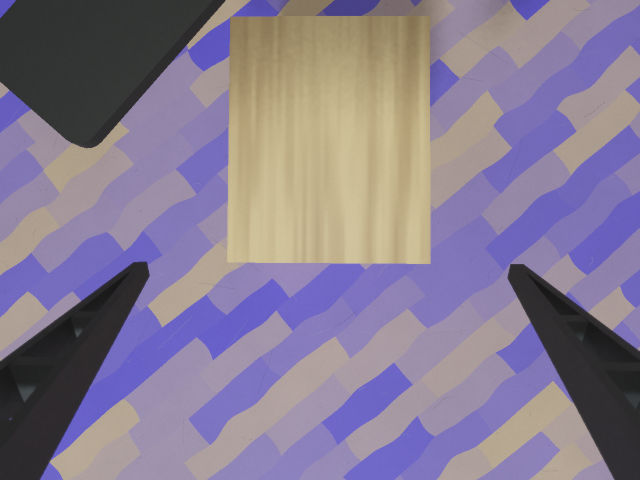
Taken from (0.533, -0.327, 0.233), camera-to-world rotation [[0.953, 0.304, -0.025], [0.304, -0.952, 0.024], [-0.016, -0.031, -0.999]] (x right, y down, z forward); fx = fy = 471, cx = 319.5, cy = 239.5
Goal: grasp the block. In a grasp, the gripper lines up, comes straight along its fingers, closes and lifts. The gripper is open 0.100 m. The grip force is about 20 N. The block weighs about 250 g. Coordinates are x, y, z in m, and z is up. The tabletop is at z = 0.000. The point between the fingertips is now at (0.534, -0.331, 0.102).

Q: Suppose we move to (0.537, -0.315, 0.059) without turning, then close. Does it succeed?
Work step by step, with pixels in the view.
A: Open fingertips: (212, 227) and (484, 228)
Their height above the table: 0.059 m
Way in: clear.
The fingers overlap it by 0.029 m from their tips.
Width at the pads: 0.064 m
Once gripped, the pads press on it head-on.
Weight: about 250 g
Center of mass: (328, 164)
The pads can hold that.
Answer: Yes.
